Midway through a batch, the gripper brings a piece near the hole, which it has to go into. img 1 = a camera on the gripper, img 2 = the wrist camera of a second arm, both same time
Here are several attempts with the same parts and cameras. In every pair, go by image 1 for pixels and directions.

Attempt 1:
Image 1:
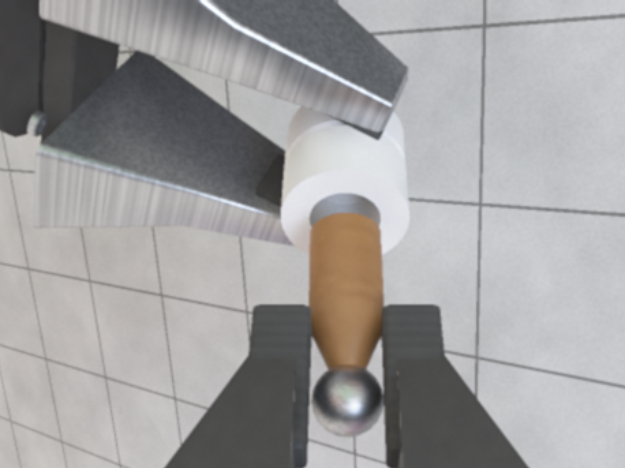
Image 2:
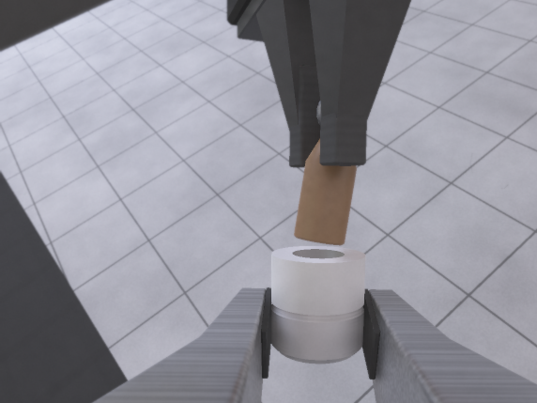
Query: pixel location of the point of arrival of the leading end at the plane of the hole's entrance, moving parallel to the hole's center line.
(345, 220)
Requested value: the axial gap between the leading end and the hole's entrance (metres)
0.0031 m

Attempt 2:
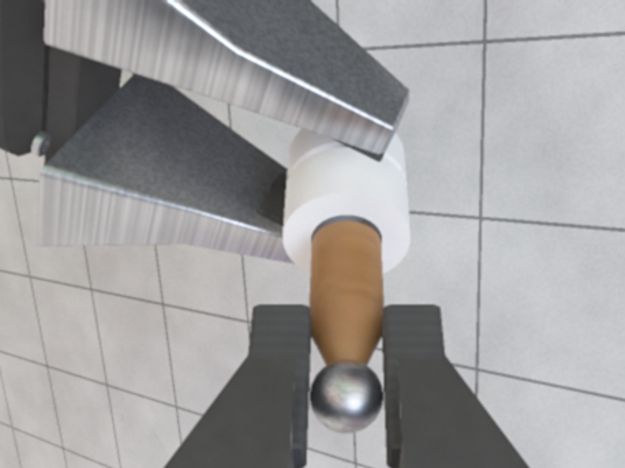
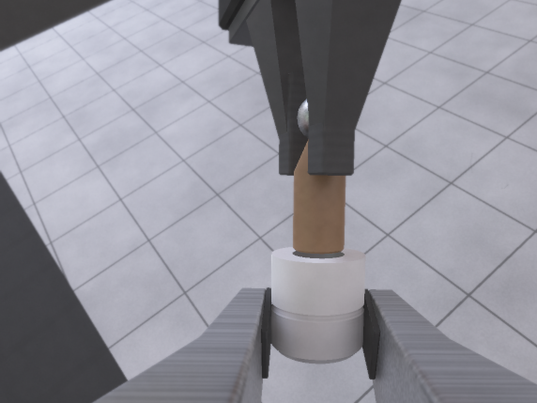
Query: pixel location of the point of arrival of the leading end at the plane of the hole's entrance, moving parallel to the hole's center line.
(346, 240)
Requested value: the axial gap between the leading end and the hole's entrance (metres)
0.0010 m

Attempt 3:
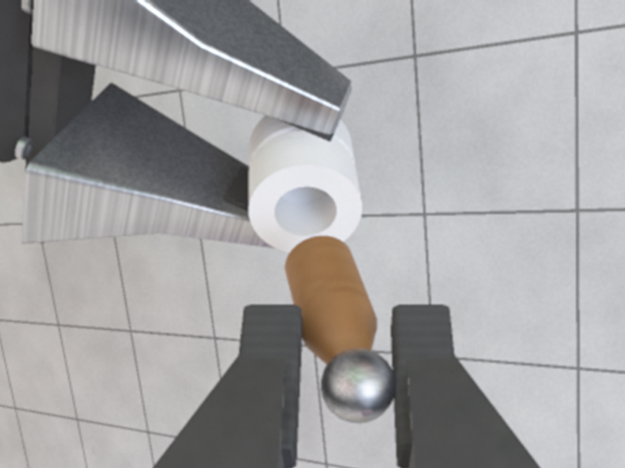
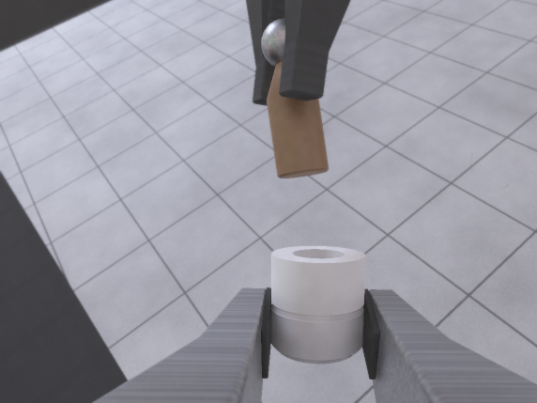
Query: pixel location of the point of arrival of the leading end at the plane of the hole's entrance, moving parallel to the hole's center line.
(312, 197)
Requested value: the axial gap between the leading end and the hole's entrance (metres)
0.0196 m

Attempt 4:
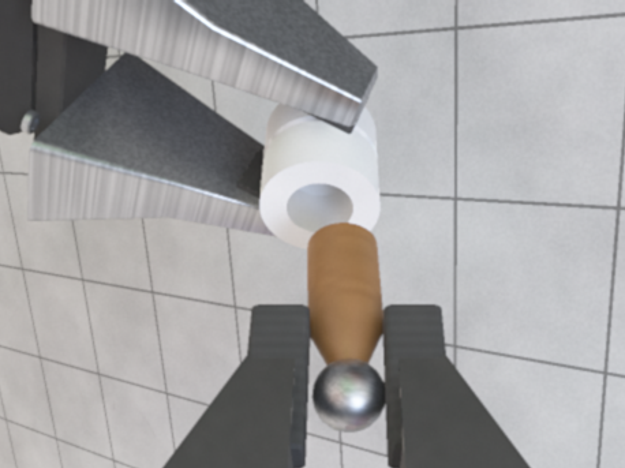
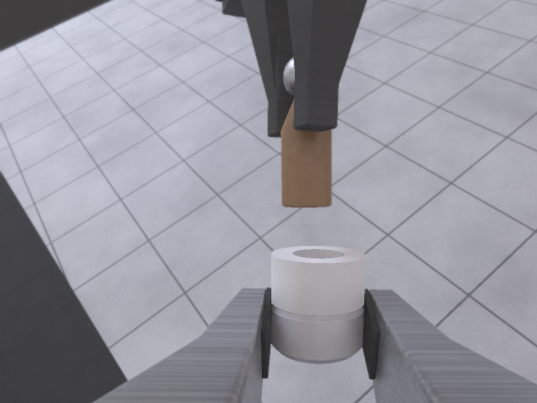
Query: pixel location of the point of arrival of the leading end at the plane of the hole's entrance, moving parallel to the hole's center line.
(341, 202)
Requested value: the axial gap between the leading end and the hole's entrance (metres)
0.0116 m
